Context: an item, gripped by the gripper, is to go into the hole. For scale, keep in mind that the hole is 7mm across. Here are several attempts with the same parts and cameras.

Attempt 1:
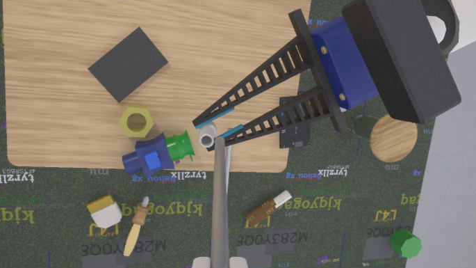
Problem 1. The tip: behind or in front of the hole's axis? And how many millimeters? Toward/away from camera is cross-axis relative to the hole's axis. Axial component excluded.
In front, 0.5 mm
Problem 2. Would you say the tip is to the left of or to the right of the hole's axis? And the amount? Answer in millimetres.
Right, 8.6 mm
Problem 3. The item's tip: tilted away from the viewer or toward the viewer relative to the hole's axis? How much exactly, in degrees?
0 deg
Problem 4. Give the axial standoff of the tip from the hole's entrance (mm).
0.2 mm

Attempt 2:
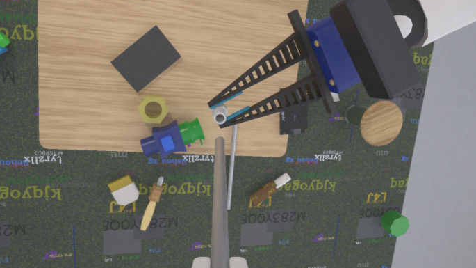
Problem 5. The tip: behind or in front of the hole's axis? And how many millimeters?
0.0 mm
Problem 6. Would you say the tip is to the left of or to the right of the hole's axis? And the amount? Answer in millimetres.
0.0 mm
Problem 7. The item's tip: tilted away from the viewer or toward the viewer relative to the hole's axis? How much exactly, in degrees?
0 deg
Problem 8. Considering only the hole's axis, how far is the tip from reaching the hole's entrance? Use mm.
Can't tell exactly from this far: probably 37 to 63 mm. A closer look would help.

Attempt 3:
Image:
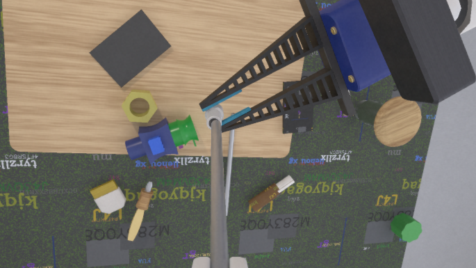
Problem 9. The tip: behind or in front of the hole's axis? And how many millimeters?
In front, 0.2 mm
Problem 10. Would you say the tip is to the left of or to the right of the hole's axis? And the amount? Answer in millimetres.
Right, 1.3 mm
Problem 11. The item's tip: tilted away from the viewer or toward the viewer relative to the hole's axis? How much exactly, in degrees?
Toward, 4 deg
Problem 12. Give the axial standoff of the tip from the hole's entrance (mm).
2.0 mm

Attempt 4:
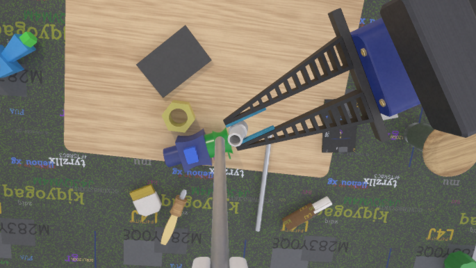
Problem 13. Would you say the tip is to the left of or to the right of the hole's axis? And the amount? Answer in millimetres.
Left, 8.8 mm
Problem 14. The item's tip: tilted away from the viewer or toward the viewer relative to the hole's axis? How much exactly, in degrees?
Away, 4 deg
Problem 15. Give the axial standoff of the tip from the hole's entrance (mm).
3.3 mm

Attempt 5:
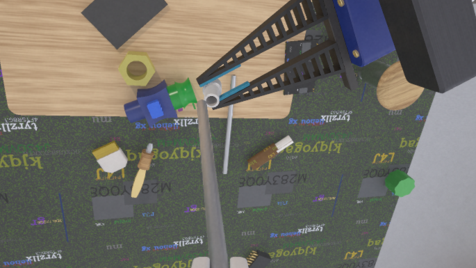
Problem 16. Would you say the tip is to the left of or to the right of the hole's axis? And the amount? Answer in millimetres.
Left, 5.9 mm
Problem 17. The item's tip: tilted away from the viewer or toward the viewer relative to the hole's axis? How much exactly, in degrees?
Toward, 1 deg
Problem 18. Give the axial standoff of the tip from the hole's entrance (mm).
4.6 mm

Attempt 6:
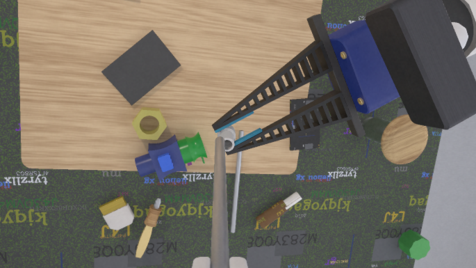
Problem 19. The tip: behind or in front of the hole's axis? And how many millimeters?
In front, 3.5 mm
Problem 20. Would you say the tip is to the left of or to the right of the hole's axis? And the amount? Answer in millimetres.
Left, 4.6 mm
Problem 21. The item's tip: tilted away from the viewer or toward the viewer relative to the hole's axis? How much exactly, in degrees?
0 deg
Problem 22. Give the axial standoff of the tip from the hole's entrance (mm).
1.5 mm

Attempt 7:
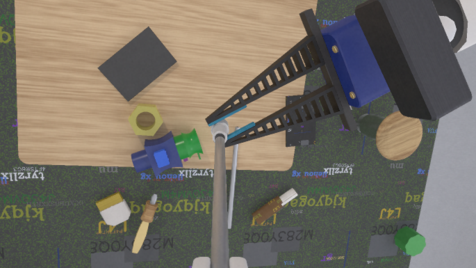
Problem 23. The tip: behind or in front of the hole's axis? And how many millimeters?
0.0 mm
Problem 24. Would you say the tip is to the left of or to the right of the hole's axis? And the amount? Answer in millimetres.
0.0 mm
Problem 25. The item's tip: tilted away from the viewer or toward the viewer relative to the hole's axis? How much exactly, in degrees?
0 deg
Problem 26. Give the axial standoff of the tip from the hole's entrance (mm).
4.9 mm
